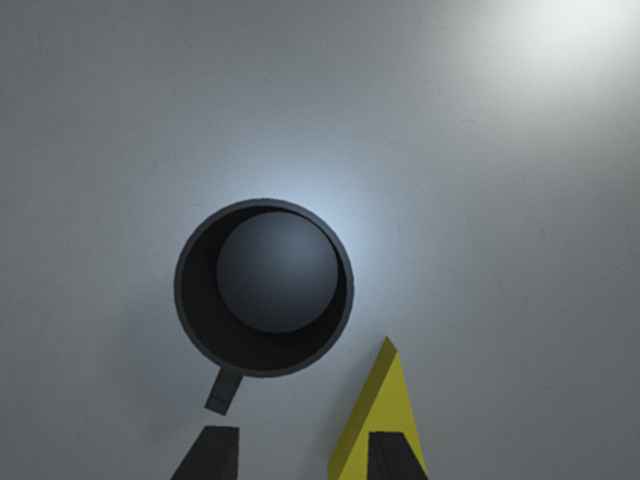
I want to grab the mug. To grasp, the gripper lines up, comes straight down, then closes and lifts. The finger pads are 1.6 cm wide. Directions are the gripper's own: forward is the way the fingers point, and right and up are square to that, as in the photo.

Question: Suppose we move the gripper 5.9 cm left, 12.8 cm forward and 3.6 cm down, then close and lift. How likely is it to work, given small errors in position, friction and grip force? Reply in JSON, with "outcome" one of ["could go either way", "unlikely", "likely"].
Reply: {"outcome": "unlikely"}

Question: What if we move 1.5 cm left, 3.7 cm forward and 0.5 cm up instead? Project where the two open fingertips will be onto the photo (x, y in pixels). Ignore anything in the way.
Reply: (216, 391) and (317, 394)

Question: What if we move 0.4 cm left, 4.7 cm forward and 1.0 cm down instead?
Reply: (247, 419) and (343, 422)

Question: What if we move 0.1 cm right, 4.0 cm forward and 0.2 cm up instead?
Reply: (259, 396) and (358, 399)

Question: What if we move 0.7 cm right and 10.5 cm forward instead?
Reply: (284, 356) and (356, 358)
